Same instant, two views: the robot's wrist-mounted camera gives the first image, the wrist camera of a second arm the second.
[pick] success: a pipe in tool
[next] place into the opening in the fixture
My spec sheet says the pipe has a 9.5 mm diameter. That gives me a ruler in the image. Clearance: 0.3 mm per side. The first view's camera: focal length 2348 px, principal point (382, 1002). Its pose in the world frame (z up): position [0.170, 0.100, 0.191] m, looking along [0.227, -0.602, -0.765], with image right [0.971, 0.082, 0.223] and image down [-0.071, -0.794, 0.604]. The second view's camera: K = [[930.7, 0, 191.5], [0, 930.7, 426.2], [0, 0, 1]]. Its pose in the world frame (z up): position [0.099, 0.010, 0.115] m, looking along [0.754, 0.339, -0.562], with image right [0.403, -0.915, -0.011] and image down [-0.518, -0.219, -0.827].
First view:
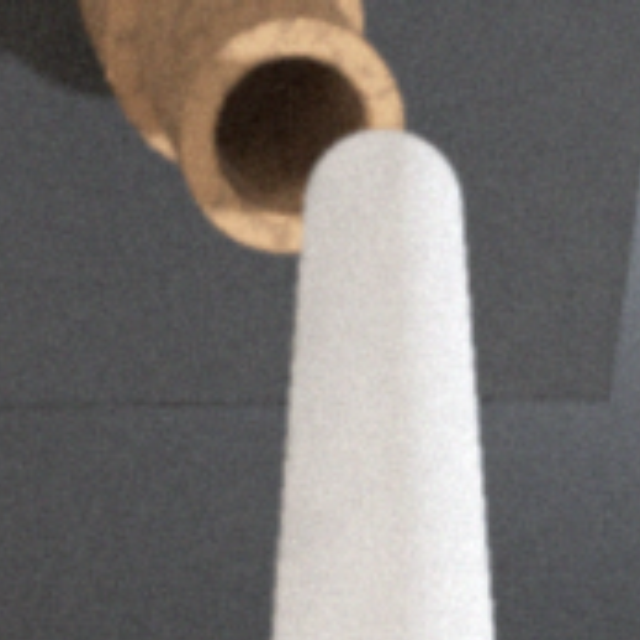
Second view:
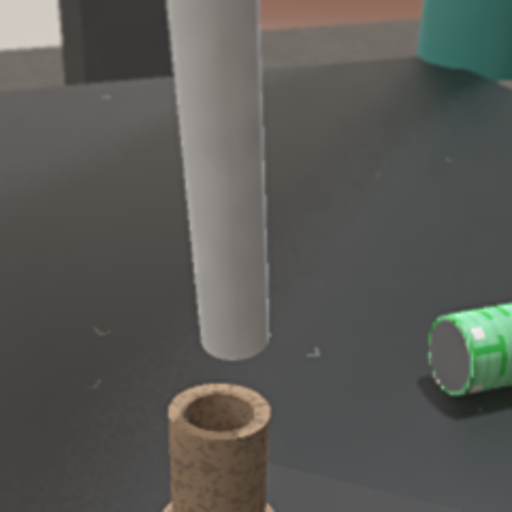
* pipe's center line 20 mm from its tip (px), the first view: (382, 340)
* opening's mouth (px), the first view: (293, 138)
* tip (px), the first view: (382, 208)
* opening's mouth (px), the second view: (219, 410)
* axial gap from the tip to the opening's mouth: 10 mm

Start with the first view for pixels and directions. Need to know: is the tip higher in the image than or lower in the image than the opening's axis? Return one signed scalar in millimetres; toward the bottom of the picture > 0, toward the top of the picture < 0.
1
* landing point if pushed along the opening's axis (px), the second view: (234, 399)
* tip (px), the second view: (235, 337)
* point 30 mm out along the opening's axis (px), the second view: (220, 209)
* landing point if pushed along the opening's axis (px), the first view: (346, 153)
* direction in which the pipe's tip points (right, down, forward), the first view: [0.00, -0.62, 0.79]

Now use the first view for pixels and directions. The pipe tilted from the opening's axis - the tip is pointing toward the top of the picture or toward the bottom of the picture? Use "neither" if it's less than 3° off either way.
neither

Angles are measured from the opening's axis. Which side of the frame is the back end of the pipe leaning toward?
Left

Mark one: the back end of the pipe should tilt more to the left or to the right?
right
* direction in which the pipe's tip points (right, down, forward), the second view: [0.08, 0.69, 0.72]
